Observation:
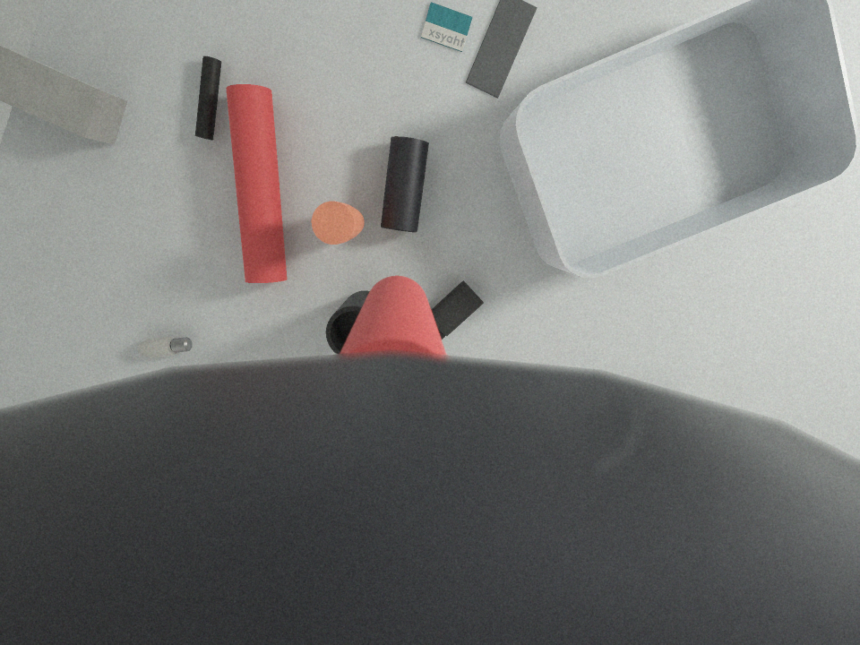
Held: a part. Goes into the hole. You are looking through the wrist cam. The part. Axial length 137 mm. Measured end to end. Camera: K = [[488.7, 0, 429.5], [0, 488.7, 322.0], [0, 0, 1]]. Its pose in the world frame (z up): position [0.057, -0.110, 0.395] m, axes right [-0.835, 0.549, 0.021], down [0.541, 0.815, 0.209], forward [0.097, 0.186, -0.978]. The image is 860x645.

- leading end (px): (397, 306)
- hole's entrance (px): (353, 333)
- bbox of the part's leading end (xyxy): [366, 275, 427, 336]
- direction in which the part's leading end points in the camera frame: [-0.06, -0.20, 0.98]
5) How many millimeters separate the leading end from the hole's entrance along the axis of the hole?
Hard to tell from this far: probably 64 to 98 mm. A closer look would help.
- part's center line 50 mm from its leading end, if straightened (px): (391, 328)
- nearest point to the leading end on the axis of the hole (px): (332, 370)
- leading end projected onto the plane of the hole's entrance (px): (402, 284)
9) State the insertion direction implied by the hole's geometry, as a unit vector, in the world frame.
[0.00, 0.00, -1.00]
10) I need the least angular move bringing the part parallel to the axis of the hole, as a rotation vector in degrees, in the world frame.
[1, 2, 0]
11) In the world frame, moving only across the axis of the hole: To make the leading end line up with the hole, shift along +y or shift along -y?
+y
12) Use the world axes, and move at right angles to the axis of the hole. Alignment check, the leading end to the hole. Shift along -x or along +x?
+x
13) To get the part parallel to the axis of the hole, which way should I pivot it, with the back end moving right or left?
left
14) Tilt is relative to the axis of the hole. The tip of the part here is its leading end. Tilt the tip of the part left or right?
Right
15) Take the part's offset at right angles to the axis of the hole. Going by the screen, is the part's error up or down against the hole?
The error is up on the screen.
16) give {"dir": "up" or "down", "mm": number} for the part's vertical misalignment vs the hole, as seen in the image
{"dir": "up", "mm": 33.2}
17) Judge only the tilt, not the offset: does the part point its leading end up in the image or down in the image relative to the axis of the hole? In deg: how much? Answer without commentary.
down, 1 deg
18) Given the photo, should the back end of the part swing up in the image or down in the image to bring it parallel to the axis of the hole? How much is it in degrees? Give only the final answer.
down, 1 deg
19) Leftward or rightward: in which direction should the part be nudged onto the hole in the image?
Leftward
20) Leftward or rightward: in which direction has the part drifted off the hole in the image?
Rightward
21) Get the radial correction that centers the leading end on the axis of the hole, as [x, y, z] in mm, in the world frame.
[46.1, 9.4, 0.0]
